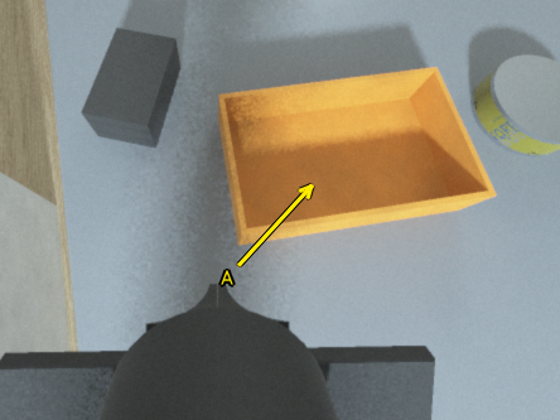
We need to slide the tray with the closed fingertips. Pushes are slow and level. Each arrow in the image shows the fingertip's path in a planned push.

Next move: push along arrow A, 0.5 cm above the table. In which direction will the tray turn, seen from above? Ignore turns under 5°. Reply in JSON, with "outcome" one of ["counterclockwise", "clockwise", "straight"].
{"outcome": "clockwise"}
